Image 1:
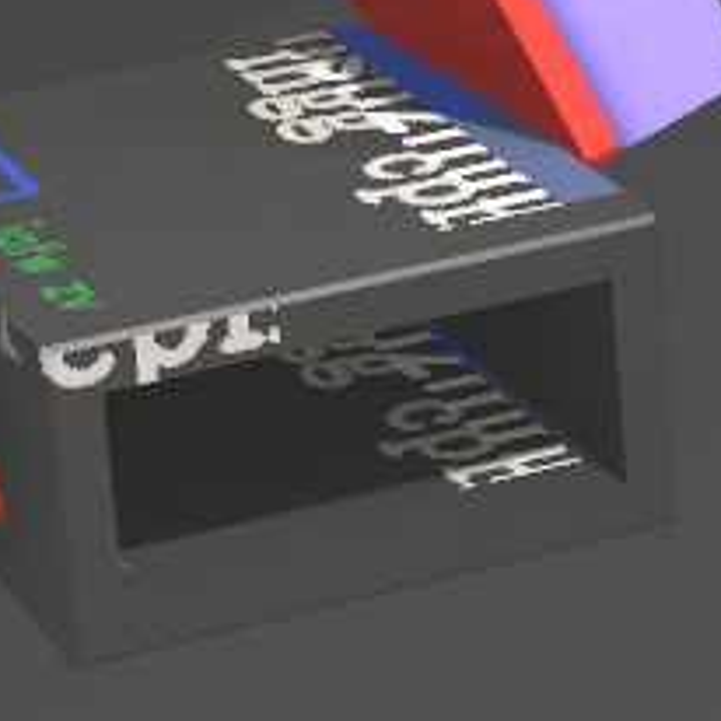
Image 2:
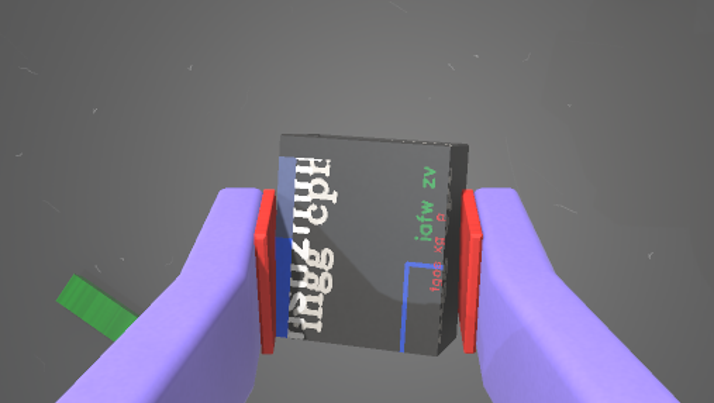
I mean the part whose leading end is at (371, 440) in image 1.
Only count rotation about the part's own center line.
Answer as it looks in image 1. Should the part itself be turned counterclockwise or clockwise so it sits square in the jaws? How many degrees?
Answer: 17° counterclockwise
